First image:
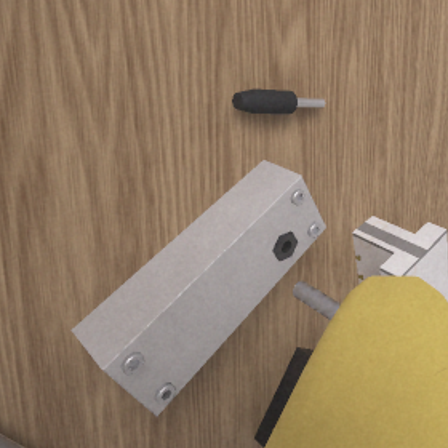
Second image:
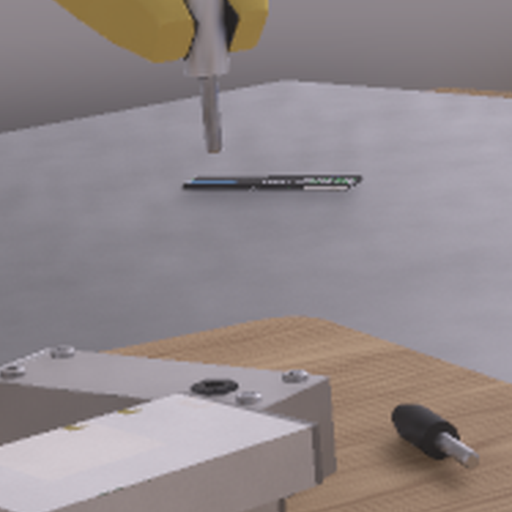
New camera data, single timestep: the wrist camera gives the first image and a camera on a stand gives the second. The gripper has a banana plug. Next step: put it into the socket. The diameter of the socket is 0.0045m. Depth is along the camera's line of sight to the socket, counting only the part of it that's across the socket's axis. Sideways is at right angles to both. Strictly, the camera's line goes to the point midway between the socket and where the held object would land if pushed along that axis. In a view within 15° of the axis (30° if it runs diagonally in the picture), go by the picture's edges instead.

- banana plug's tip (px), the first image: (297, 287)
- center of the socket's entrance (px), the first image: (286, 246)
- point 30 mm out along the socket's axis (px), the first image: (347, 281)
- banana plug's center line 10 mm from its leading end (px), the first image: (327, 306)
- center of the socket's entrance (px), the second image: (214, 384)
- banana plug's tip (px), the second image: (214, 152)
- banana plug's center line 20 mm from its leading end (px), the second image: (206, 64)
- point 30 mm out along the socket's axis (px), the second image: (201, 250)
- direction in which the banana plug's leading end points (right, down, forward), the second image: [0.07, 0.94, 0.32]
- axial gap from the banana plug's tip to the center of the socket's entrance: 44.4 mm
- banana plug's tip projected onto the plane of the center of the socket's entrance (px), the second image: (231, 339)
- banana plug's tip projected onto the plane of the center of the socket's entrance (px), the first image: (197, 224)

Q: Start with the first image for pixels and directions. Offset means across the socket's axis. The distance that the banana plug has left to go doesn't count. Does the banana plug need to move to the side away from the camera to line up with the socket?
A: Yes

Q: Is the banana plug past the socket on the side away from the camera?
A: No

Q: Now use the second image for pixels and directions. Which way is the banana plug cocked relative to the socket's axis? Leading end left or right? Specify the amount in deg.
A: 0°
